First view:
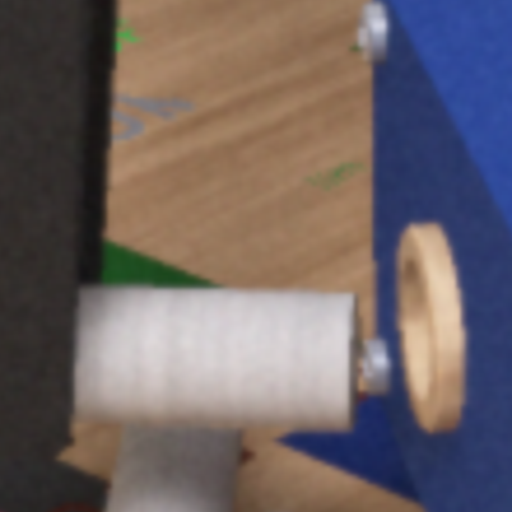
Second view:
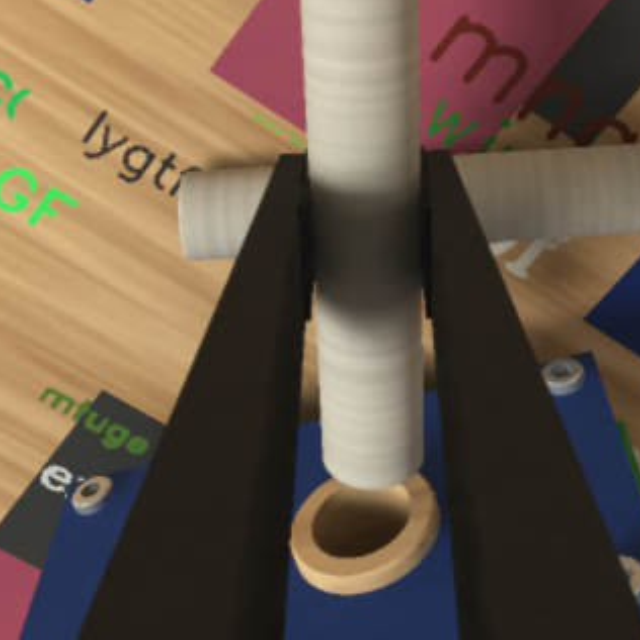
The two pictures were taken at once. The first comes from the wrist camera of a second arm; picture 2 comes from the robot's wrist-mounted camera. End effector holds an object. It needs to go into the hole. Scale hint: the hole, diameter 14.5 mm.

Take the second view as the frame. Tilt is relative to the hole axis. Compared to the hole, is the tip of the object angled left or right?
Left.
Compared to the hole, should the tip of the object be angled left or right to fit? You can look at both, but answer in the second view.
Right.
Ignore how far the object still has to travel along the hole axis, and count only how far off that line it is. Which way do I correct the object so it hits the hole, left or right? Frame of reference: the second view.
left
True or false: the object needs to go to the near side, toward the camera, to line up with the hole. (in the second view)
True
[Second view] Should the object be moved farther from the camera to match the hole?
No
